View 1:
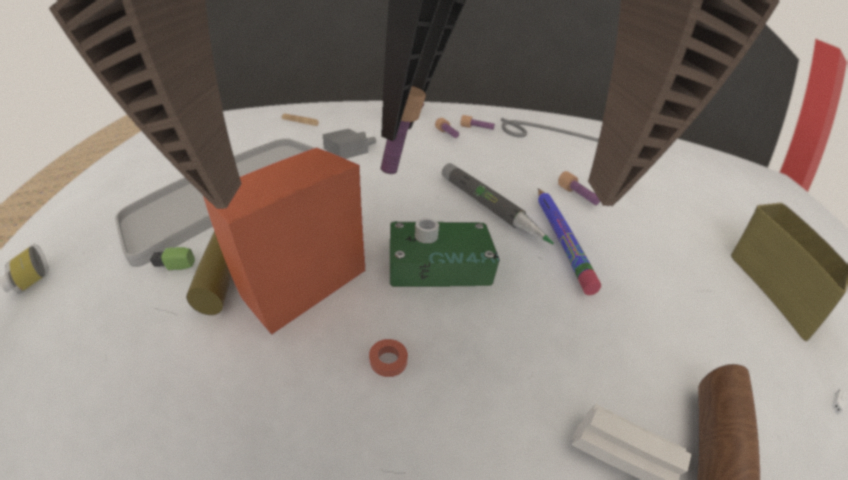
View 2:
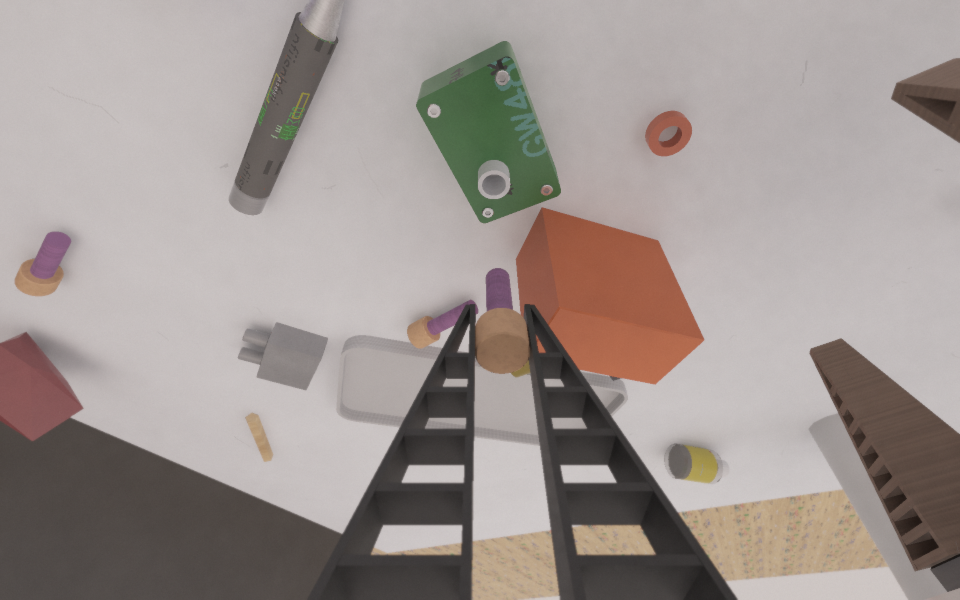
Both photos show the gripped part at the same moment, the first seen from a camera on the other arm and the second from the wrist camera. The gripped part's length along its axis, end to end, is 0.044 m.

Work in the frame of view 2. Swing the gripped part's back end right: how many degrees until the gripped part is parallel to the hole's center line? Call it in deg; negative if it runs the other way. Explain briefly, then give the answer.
Tip at (497, 278)
30 mm back along its center line: (500, 325)
If it were straight, that would be at (500, 339)
The difference has a component of 1.3 px right
At about 3.05 px/mm, that's 1.3 / 3.05 = 0.4 mm
Its back end leans asin(0.4 / 30) = 1° that way, so its tip points left
Answer: -1

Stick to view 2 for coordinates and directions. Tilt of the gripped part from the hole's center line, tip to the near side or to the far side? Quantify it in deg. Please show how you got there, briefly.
If it were straight, the gripped part would be seen about 43° from end-on
It's seen about 31° from end-on
Its back end leans 43 - 31 = 12° to the near side, so its tip points to the far side
Answer: 12° to the far side

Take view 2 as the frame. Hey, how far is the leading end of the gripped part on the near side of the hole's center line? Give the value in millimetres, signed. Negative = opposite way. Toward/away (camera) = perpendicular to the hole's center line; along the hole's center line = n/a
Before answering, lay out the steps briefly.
View 2: tip at (497, 278), hole at (494, 185)
View 1: tip at (388, 169), hole at (427, 224)
Let g be the gap along the axis, d the offset away from view 2's camera, and s the offset to the right in view 2
s ≈ -0.1 mm
In view 2 it looks 34.4 mm out along the axis: 0.51 g + 0.86 d = 34.4
In view 1 it looks 26.9 mm out along the axis: 0.82 g + 0.14 d - 0.55 s = 26.9
Solving: g = 28.8 mm, d = 22.9 mm
Answer: -22.9
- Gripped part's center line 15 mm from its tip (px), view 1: (394, 144)
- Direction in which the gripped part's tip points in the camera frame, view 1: [-0.24, 0.73, 0.64]
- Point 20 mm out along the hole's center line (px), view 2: (495, 214)
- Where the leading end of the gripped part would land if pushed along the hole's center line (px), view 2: (495, 232)
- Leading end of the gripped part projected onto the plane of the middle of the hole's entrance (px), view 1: (388, 215)
